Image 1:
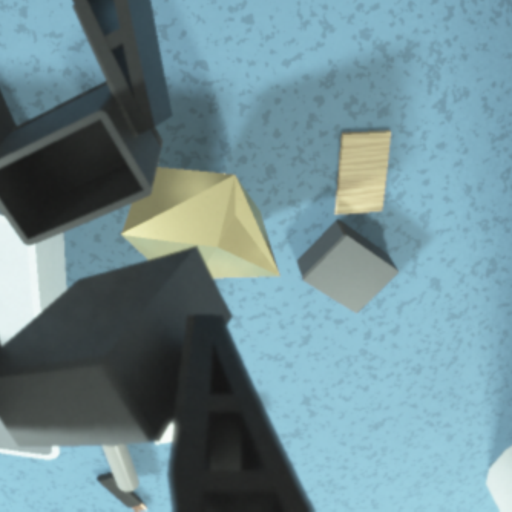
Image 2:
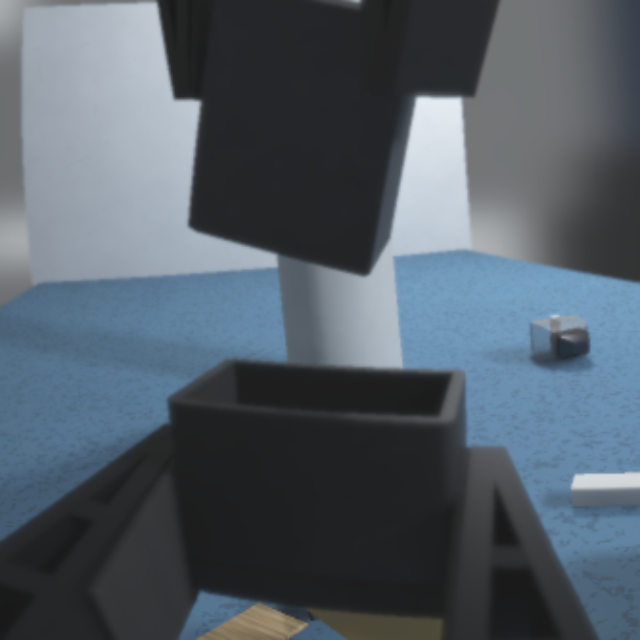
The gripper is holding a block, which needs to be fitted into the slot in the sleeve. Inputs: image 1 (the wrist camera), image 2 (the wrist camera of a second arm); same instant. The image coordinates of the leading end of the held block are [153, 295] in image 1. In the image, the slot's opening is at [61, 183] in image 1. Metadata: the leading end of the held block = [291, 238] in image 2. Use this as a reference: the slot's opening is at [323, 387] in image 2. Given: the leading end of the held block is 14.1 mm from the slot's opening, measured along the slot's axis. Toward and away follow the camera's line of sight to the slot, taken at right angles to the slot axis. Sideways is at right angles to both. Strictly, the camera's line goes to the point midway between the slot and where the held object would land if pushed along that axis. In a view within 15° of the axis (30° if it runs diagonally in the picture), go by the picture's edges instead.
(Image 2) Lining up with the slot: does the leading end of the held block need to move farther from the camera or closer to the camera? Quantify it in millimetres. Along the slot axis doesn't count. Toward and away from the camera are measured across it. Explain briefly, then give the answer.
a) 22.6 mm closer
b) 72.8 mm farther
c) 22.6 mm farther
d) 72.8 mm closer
Image 2: leading end at [291, 238], slot at [323, 387]
Image 1: leading end at [153, 295], slot at [61, 183]
Let g be the gap along the axis, d the offset away from image 2's camera, and s the offset to the right in image 2
s ≈ -3.3 mm
In image 2 it looks 20.2 mm out along the axis: 0.95 g + 0.3 d + 0.01 s = 20.2
In image 1 it looks 22.6 mm across the axis (right is positive): 0.96 d - 0.27 s = 22.6
Solving: g = 14.2 mm, d = 22.6 mm
Final answer: a

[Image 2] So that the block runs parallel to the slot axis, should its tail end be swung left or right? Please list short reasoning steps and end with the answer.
Leading end at [291, 238]
30 mm back along its center line: [325, 19]
If it were straight, that would be at [294, 19]
The difference has a component of 31.0 px right
At about 7.5 px/mm, that's 31.0 / 7.5 = 4.1 mm
Its tail end leans asin(4.1 / 30) = 8° that way, so its leading end points left
Final answer: left

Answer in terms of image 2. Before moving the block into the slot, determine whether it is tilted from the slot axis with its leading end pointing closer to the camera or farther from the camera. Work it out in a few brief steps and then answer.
If it were straight, the block would be seen about 84° from end-on
It's seen about 67° from end-on
Its tail end leans 84 - 67 = 17° closer to the camera, so its leading end points farther from the camera
Final answer: farther

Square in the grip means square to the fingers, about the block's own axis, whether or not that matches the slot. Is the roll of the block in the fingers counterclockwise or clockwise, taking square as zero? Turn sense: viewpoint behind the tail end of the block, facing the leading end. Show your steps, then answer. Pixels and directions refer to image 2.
Across its leading end, its midline runs from [213, 218] to [373, 259]
Square in the fingers, that would run from [234, 209] to [356, 271]
So it's rolled about 25° counterclockwise
Final answer: counterclockwise

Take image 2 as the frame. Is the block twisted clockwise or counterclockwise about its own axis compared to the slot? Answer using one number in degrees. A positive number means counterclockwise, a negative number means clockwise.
0

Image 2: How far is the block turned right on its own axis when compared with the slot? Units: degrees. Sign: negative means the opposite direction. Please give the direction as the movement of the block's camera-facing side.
0

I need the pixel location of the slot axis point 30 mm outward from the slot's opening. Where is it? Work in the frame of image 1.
[11, 278]

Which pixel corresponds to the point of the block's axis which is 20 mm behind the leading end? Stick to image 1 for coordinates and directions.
[98, 360]

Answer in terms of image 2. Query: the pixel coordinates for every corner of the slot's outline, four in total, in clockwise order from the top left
[180, 398], [234, 361], [453, 372], [440, 417]

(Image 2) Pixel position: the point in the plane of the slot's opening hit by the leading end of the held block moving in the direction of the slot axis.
[294, 340]

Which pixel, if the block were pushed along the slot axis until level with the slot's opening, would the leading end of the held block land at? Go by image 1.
[160, 250]

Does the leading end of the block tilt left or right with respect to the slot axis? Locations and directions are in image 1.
right

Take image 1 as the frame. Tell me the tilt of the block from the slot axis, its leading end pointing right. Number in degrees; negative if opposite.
19

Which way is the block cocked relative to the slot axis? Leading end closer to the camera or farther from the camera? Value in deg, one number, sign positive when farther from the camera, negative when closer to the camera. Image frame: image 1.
1

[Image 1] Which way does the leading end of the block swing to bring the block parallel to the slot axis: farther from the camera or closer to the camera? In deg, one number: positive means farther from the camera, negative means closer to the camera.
-1
